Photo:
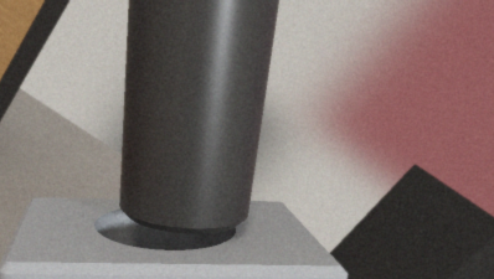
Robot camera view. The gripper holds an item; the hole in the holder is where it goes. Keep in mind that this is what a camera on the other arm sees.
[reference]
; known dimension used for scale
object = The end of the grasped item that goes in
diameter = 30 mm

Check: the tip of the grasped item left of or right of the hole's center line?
Right
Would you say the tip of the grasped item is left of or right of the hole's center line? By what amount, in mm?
4 mm right
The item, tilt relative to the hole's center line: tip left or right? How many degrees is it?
1.5° left
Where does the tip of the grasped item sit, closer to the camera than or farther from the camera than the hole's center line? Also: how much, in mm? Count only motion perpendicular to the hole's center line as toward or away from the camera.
2 mm closer
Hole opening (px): [164, 225]
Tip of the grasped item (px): [182, 215]
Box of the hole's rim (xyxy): [95, 205, 235, 250]
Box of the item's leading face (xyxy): [126, 200, 239, 233]
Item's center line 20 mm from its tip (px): [191, 127]
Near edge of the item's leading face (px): [182, 233]
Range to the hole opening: 14.1 cm
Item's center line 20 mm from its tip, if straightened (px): [188, 127]
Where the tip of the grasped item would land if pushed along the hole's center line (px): [181, 228]
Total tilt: 1.6°
